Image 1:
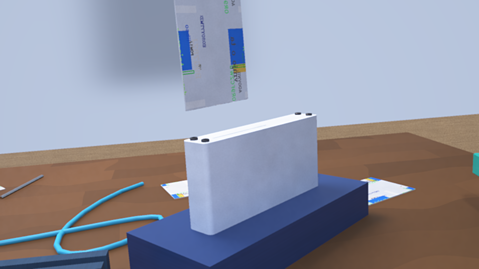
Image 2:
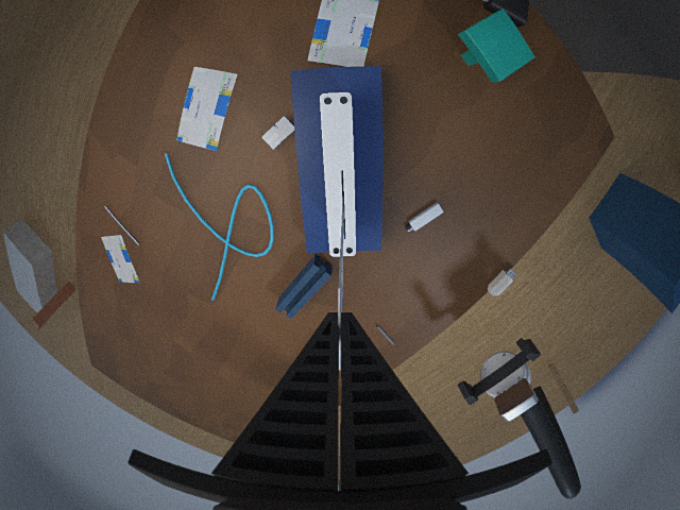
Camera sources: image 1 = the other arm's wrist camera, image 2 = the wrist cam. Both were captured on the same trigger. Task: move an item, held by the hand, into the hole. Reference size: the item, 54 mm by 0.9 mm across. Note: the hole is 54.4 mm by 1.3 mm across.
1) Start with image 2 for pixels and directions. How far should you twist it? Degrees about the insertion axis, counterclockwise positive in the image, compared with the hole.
+2
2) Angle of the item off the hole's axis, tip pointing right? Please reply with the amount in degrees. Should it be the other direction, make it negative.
1
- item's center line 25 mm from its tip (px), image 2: (342, 261)
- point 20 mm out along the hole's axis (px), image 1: (240, 101)
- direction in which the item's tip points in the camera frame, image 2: [0.02, -0.52, 0.85]
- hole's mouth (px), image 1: (241, 131)
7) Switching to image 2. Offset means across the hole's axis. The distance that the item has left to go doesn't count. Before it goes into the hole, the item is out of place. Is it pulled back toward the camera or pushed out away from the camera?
Pushed out
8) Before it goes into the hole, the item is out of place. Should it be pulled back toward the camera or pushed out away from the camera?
Pulled back
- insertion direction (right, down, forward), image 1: [0.05, 0.98, 0.19]
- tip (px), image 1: (218, 104)
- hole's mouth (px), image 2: (343, 206)
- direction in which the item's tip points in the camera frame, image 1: [0.08, 0.98, 0.19]
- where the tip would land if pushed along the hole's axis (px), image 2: (342, 229)
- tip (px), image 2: (342, 241)
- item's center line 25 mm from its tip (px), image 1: (215, 65)
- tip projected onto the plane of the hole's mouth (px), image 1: (220, 135)
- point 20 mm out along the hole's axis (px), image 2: (343, 216)
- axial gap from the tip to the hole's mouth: 20.5 mm
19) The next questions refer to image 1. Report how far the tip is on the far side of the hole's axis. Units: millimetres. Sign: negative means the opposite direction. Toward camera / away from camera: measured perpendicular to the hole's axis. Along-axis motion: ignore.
-12.7
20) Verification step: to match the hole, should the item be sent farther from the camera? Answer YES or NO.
YES
